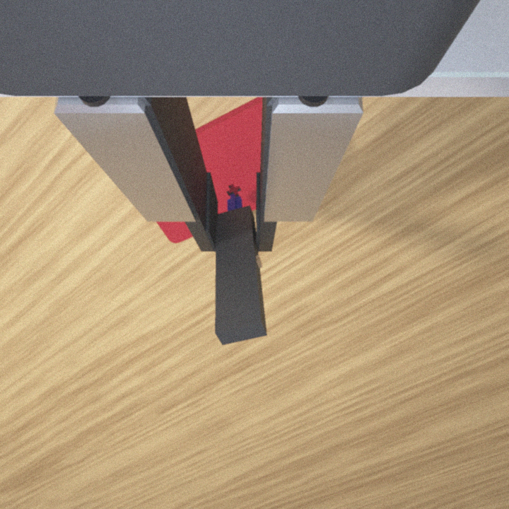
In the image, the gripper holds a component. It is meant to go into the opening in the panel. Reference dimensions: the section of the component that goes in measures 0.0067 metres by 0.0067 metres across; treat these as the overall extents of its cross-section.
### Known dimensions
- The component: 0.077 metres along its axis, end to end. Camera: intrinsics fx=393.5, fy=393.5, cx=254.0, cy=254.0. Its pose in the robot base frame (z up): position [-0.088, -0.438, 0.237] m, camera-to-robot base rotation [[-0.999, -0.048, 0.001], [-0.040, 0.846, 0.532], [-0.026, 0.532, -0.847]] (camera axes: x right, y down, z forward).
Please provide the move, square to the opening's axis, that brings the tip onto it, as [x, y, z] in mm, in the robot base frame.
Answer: [0.9, -1.2, 0.0]
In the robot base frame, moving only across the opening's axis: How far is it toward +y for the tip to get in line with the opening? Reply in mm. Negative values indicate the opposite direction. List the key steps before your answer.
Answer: Move to the right ≈ -1.1 mm, along [-0.99, 0.14, 0.00]
Move away from the viewer ≈ -1.0 mm, along [0.14, 0.99, 0.00]
y: -1.1 × 0.14 + -1.0 × 0.99 = -1.1 mm
Final answer: -1.1
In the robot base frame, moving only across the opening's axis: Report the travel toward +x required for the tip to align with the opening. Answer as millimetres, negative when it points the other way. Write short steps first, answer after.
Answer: Move to the right ≈ -1.1 mm, along [-0.99, 0.14, 0.00]
Move away from the viewer ≈ -1.0 mm, along [0.14, 0.99, 0.00]
x: -1.1 × -0.99 + -1.0 × 0.14 = 0.9 mm
Final answer: 0.9
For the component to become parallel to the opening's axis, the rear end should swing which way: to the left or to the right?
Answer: left
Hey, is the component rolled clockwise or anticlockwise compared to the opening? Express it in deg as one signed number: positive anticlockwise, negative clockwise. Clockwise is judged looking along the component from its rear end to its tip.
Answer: -10
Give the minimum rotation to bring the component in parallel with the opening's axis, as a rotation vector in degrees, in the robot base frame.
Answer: [11, 6, 0]
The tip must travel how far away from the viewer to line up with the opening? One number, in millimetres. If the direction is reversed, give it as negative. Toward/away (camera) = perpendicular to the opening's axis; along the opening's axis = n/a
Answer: -1.0
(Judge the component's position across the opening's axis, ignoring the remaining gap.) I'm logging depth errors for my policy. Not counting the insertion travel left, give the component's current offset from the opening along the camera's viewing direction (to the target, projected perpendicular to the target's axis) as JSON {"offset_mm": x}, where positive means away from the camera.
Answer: {"offset_mm": 1.0}
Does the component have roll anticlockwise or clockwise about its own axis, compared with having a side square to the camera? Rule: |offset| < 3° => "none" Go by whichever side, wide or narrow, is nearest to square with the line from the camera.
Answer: anticlockwise
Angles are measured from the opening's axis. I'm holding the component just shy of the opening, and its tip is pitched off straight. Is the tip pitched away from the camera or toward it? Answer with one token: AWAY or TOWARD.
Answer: TOWARD
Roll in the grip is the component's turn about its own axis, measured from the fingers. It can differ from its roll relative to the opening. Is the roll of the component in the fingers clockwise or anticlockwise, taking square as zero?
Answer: anticlockwise
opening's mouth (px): [233, 190]
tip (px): [234, 199]
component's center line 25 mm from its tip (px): [236, 233]
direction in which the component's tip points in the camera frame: [-0.07, -0.69, 0.72]
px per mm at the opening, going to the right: 2.0
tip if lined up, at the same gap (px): [232, 197]
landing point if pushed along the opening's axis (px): [235, 193]
